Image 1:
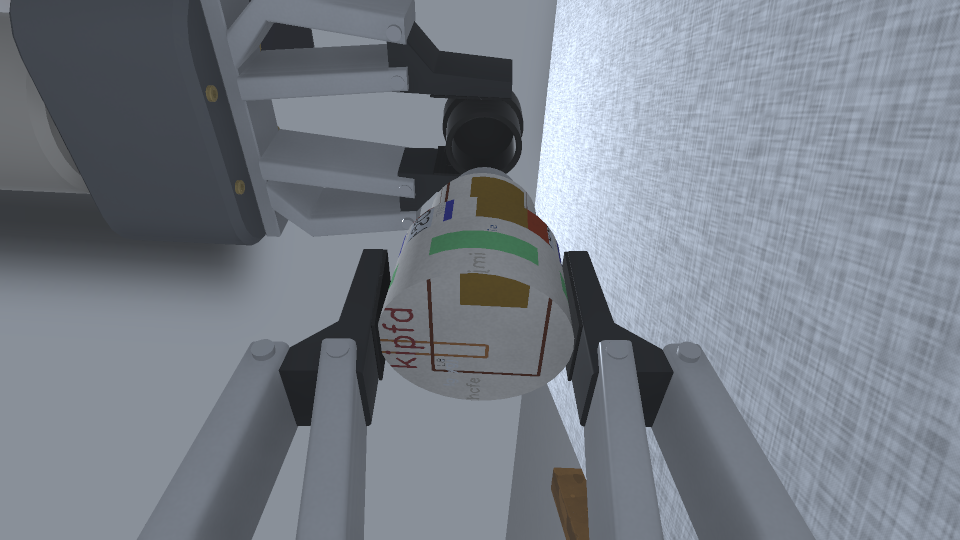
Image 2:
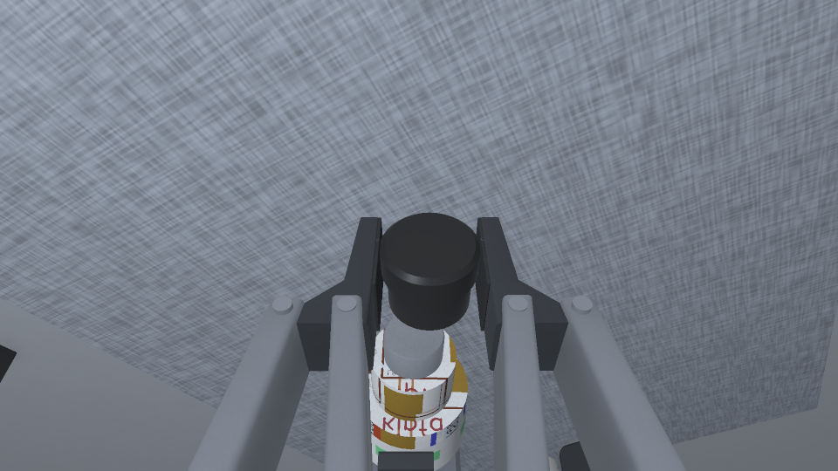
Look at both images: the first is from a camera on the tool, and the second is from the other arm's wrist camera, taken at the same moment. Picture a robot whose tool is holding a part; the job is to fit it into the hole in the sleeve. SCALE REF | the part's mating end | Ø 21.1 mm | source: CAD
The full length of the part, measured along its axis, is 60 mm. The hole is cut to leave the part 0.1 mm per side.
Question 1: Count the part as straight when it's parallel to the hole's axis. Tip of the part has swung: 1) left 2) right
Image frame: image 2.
2
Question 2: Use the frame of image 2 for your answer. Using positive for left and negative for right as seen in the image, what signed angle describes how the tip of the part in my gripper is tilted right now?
-2°
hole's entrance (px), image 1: [483, 147]
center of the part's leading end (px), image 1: [484, 194]
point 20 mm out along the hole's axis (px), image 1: [485, 180]
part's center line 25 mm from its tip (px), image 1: [481, 247]
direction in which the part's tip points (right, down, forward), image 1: [0.04, -0.68, 0.73]
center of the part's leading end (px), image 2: [414, 333]
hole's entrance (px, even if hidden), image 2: [429, 296]
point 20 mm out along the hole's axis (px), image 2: [428, 332]
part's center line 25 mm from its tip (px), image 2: [412, 374]
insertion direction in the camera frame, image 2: [0.00, -0.71, -0.70]
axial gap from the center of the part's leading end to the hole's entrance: 20.5 mm
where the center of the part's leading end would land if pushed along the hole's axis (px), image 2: [413, 296]
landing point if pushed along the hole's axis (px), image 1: [483, 160]
